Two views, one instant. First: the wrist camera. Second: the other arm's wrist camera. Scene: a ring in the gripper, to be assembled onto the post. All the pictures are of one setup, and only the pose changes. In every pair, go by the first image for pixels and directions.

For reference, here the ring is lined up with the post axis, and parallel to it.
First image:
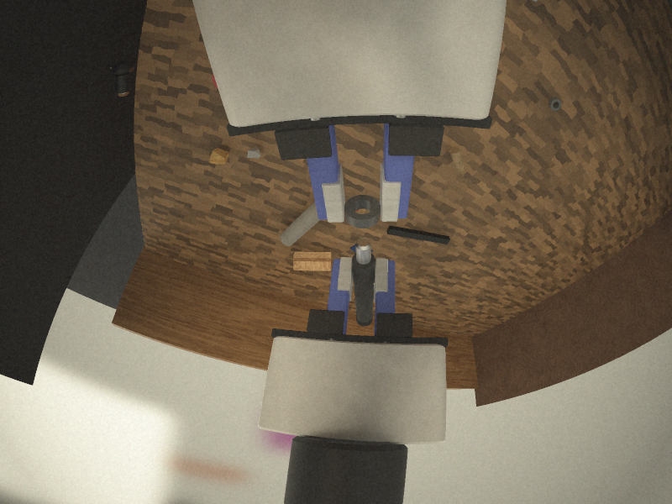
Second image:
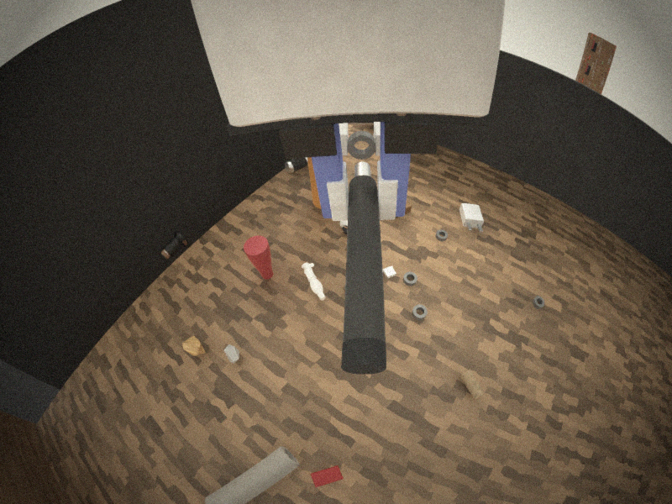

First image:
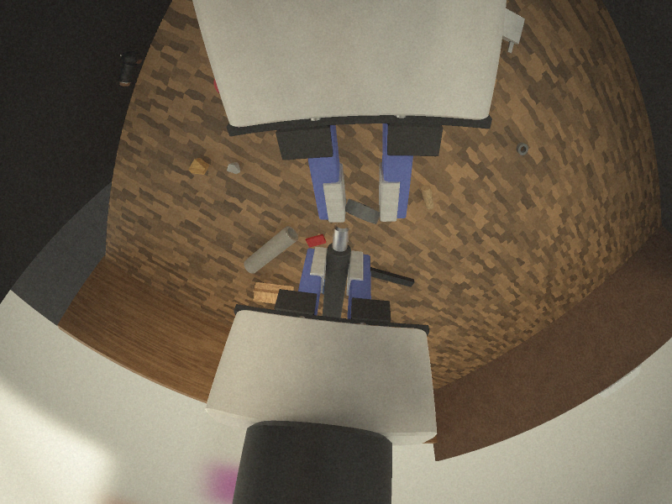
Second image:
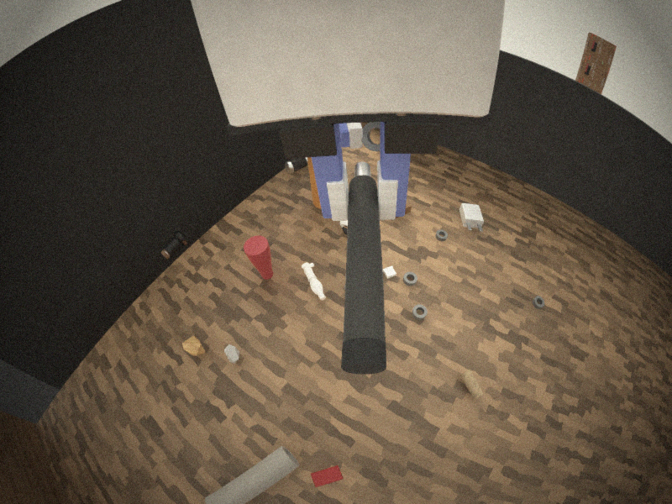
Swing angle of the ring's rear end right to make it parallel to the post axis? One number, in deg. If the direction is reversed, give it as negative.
-15

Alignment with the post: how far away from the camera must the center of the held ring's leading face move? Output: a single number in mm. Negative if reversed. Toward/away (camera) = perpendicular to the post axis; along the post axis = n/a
13

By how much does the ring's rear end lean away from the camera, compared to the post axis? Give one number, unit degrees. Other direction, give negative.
27

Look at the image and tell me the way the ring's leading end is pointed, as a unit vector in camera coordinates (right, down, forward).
[-0.38, 0.90, 0.23]

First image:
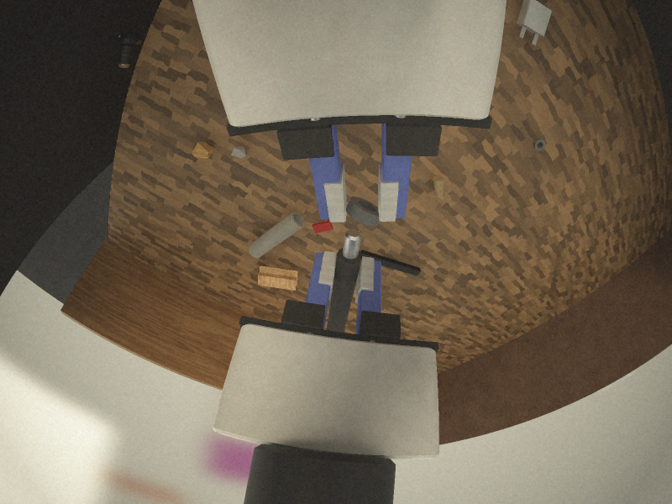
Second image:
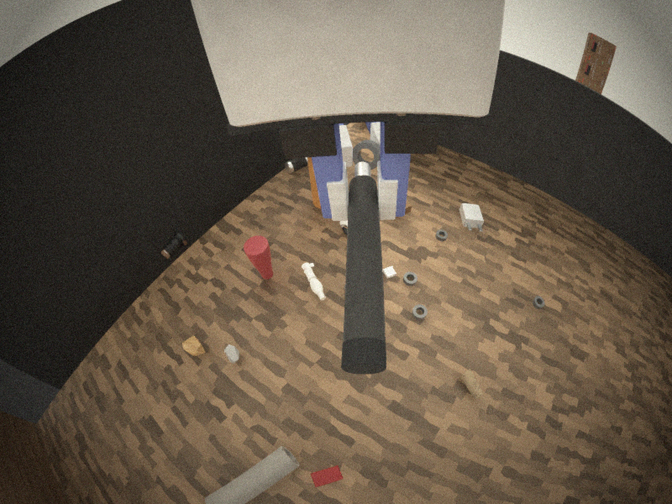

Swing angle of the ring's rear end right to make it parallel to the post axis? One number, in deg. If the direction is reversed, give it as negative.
-16

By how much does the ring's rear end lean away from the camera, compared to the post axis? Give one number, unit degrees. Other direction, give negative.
17

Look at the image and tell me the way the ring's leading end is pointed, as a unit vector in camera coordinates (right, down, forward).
[-0.41, 0.78, 0.47]

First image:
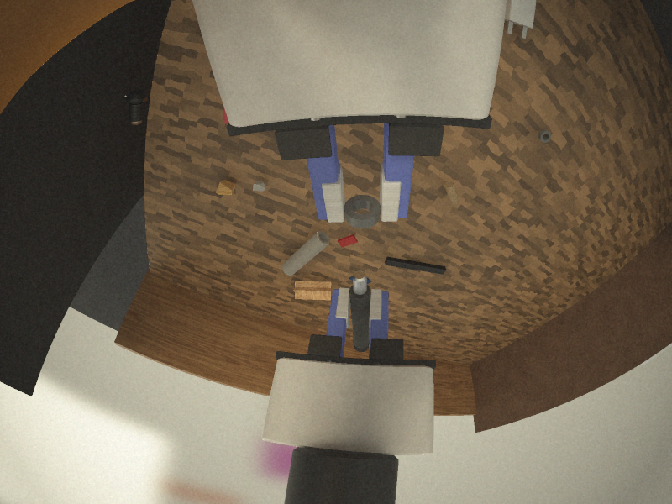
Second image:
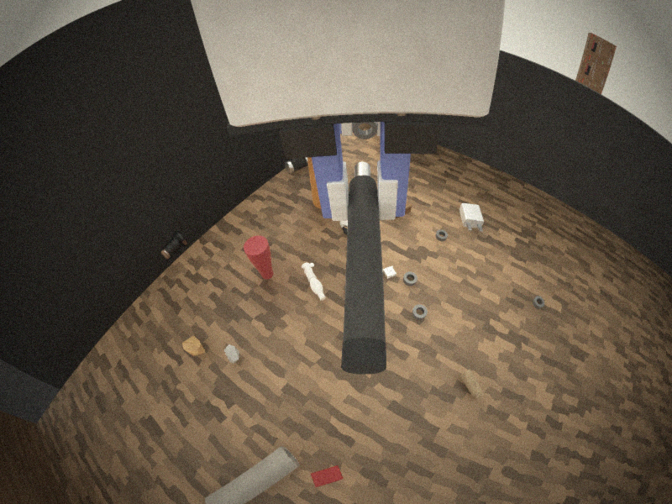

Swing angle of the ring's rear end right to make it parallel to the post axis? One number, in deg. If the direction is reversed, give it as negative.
0

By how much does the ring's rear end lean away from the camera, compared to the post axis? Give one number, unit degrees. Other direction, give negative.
-6

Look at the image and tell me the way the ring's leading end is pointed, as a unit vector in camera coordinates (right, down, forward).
[0.09, 0.60, 0.79]
